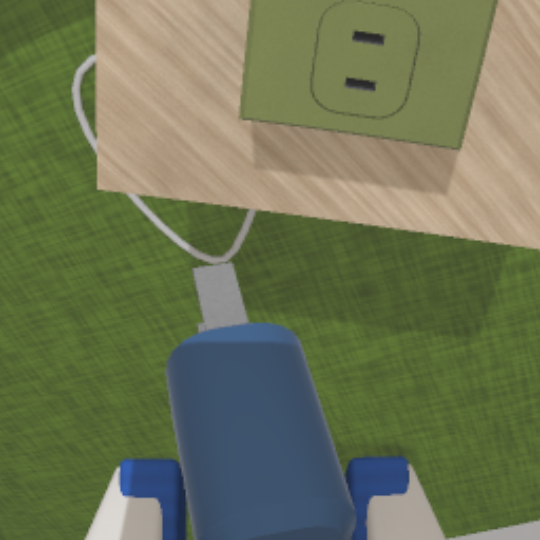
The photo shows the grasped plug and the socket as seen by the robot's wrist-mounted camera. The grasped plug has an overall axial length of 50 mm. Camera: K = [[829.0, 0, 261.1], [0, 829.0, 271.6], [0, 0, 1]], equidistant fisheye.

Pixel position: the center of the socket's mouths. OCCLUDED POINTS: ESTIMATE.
(364,61)
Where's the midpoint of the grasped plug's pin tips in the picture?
(214,295)
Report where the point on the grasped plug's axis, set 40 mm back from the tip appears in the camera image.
(264,502)
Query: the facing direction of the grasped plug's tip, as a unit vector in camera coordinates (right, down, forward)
[-0.20, -0.67, 0.72]
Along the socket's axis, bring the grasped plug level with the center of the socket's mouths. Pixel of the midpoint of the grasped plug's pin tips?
(260,73)
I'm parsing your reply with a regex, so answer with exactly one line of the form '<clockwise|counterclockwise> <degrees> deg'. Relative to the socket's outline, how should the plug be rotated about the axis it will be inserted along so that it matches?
clockwise 6 deg
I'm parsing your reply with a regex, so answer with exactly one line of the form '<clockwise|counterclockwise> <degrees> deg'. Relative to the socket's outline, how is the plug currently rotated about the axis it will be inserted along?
counterclockwise 6 deg
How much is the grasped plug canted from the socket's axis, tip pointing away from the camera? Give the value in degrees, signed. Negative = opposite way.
-3
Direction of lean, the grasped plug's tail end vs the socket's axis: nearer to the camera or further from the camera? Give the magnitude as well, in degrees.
Further, 3 degrees
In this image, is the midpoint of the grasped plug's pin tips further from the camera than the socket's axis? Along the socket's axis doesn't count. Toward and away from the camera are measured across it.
Yes
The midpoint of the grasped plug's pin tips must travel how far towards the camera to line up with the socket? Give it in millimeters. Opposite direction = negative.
+5.9
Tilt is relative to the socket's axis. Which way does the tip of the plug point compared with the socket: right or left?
Left
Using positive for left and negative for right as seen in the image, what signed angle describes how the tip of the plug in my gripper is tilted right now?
17°
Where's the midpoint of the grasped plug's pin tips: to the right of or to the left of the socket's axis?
Left
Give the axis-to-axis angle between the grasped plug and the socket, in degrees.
17 degrees
